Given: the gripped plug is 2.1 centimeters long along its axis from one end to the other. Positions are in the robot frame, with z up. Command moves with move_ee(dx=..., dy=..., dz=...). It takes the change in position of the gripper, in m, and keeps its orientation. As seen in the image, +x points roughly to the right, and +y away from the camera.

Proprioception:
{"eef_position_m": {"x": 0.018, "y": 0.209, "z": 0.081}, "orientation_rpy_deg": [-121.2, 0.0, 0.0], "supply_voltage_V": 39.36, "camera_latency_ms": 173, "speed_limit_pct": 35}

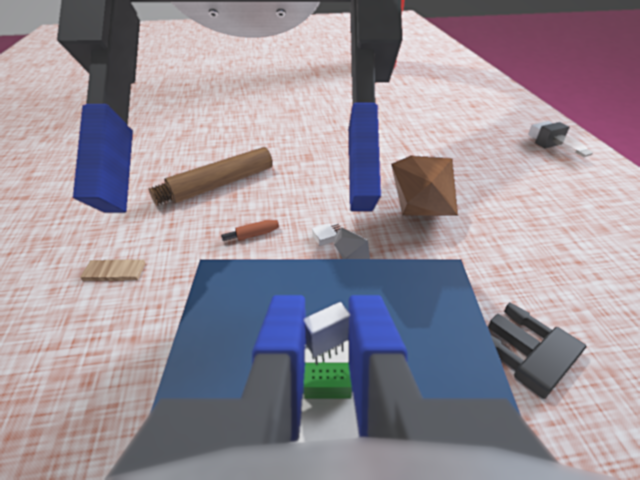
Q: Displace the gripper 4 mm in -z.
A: move_ee(dx=0.000, dy=0.000, dz=-0.004)
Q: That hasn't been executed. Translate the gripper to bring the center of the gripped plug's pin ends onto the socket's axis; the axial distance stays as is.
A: move_ee(dx=0.000, dy=-0.002, dz=0.000)
